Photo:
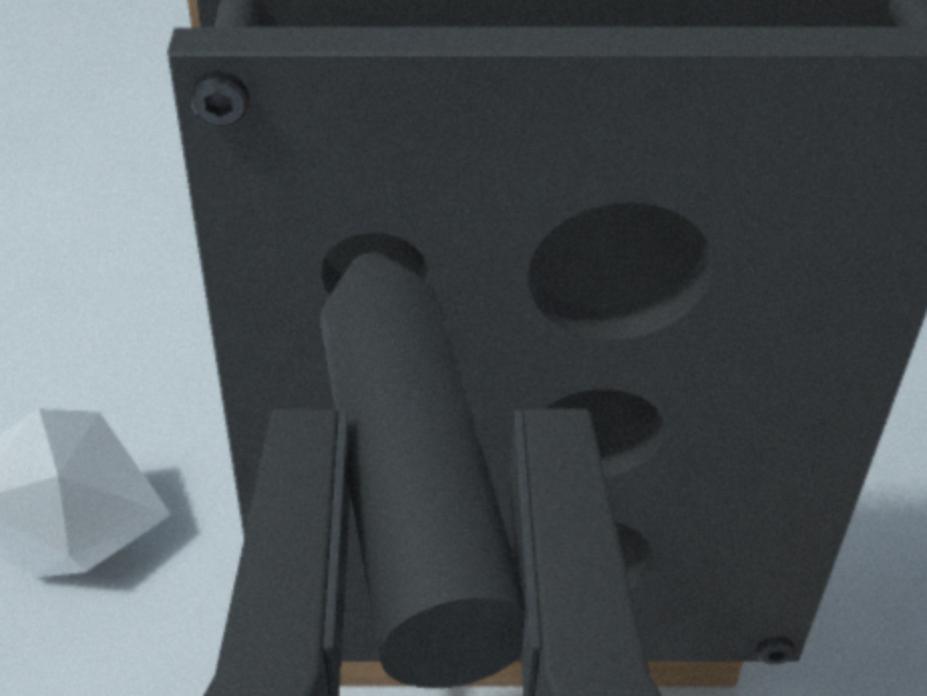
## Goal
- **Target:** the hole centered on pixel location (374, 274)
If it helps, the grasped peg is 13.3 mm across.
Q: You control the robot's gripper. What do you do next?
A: Tilt the grasped peg's rear end 11° left, pivoting on its leading end. Shift the grasped peg 0.6 mm right and 12.8 mm away from the camera. Then push it straight in.

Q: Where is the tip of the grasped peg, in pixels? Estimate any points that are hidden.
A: [369, 268]

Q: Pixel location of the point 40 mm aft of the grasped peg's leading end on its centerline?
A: [436, 557]

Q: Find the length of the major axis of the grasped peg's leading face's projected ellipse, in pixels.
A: 42 px

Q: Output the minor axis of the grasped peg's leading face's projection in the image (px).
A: 31 px

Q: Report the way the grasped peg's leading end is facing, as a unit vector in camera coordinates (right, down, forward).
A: [-0.18, -0.63, 0.75]

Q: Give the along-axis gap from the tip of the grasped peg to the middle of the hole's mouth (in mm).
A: 13.1 mm

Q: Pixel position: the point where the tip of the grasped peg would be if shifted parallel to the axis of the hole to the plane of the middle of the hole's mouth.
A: [373, 196]
